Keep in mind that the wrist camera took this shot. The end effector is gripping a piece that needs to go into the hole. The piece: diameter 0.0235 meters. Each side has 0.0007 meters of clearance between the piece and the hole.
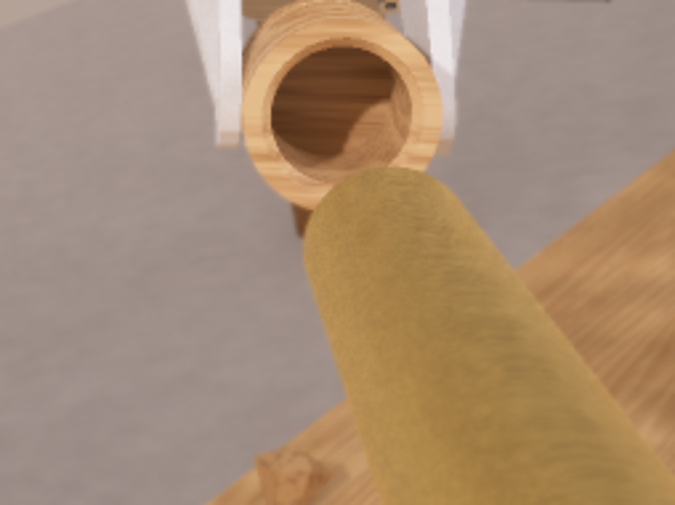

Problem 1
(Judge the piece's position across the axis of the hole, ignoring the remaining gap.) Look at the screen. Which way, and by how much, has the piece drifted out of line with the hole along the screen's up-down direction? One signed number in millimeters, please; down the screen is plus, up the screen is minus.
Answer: +6.9 mm

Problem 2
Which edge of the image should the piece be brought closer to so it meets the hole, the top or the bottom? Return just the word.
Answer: top
